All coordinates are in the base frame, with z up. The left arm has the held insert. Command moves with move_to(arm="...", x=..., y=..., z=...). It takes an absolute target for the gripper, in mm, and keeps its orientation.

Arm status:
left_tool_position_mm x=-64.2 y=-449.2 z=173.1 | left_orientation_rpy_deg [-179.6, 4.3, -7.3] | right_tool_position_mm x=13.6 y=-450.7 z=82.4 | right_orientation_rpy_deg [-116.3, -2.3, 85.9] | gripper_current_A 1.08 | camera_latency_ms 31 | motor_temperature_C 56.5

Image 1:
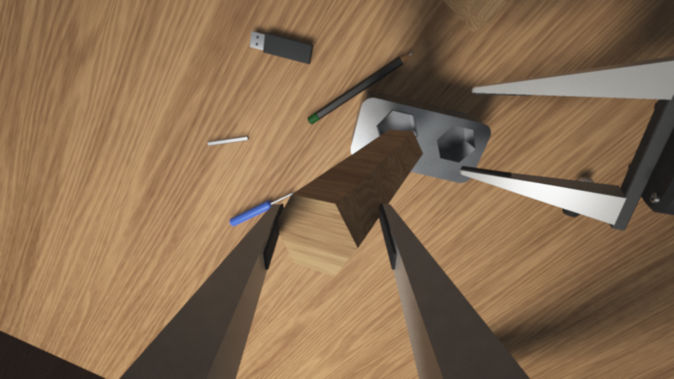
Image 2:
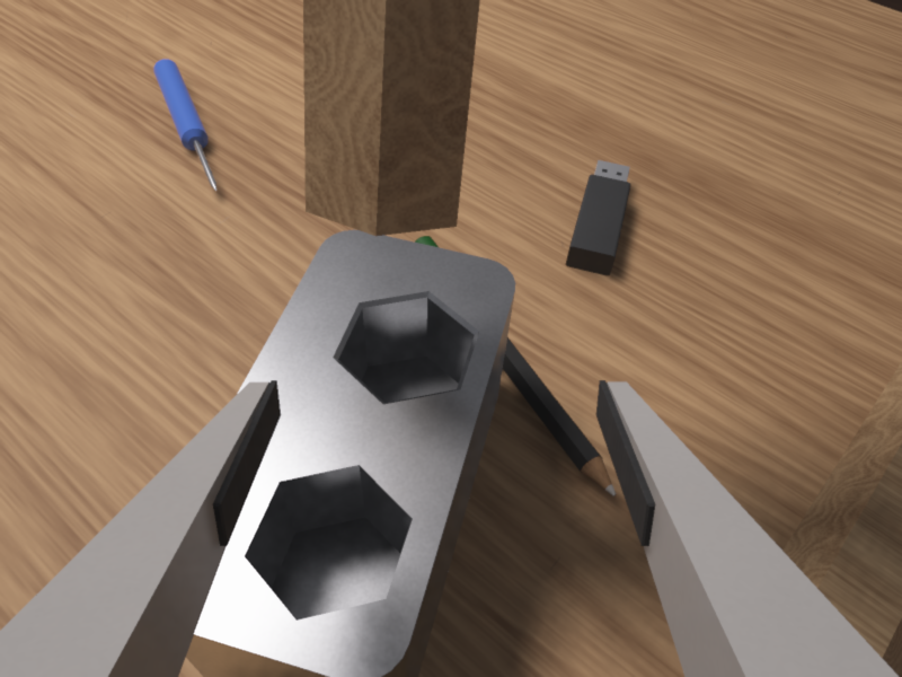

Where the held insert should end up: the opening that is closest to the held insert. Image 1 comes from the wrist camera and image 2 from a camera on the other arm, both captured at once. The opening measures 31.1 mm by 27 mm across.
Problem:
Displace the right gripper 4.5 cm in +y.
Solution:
move_to(arm="right", x=13.6, y=-405.7, z=82.4)
